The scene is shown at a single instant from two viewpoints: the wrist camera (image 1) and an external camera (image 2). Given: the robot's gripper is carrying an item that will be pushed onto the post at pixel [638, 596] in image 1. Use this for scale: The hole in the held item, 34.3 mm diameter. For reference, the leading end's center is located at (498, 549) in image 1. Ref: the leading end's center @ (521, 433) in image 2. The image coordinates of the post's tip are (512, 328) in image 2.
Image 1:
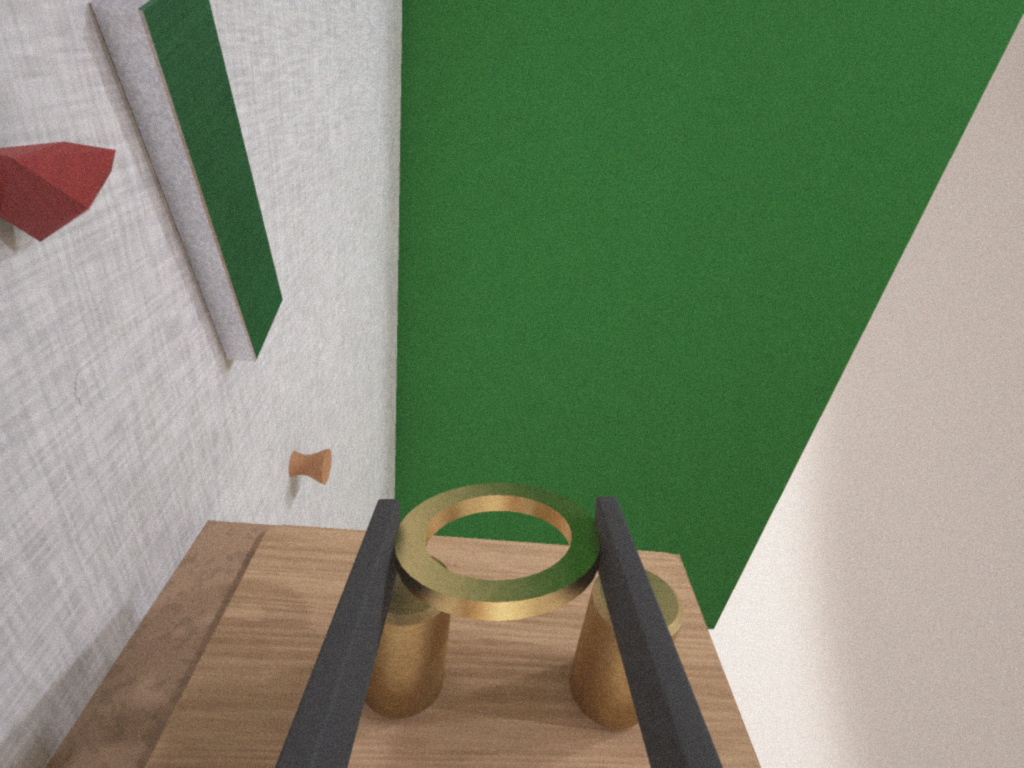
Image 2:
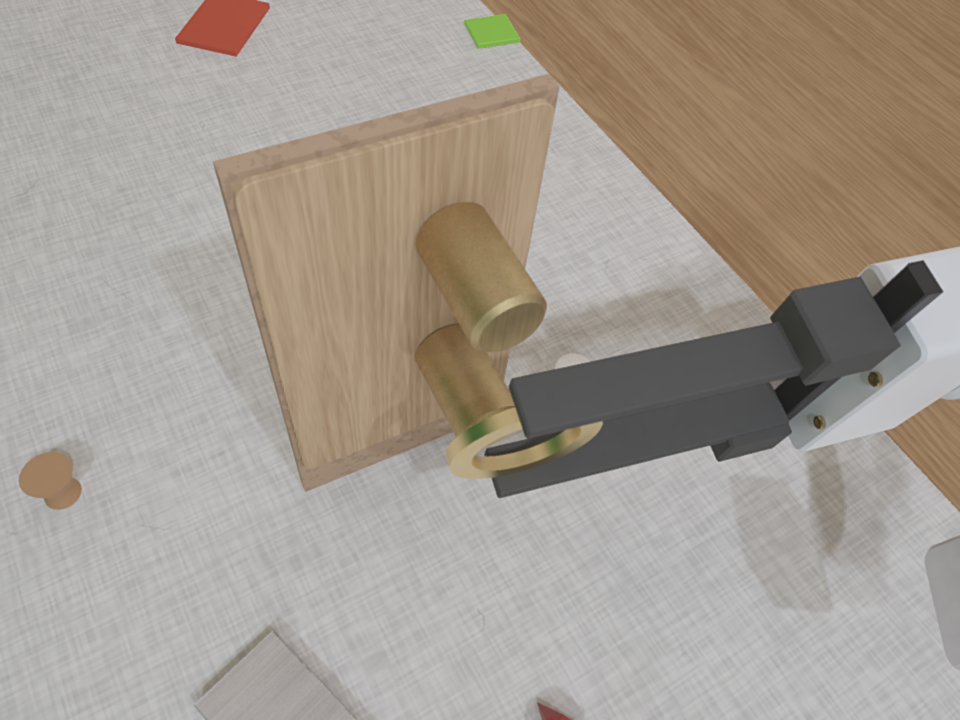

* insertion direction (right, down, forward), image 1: [-0.12, 0.88, 0.47]
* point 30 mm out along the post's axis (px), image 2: (567, 417)
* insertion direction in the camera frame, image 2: [-0.45, -0.76, 0.47]
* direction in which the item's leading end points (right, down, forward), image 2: [-0.28, -0.87, 0.42]
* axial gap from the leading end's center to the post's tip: 13.4 mm
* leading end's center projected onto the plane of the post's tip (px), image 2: (501, 397)
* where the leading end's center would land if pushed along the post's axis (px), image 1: (492, 589)

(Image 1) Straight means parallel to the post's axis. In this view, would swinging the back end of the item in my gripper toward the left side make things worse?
Yes

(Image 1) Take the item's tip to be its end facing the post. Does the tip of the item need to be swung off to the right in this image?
No.

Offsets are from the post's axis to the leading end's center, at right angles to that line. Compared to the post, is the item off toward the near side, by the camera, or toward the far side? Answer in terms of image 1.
Toward the near side, 11.5 mm.

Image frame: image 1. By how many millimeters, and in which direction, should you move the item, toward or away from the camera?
11.5 mm away from the camera

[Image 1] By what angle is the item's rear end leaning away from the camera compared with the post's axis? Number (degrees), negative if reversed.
8

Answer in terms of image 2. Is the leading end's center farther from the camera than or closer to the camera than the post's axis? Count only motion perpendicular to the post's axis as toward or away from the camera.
farther

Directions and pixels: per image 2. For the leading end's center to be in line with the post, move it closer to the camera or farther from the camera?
closer
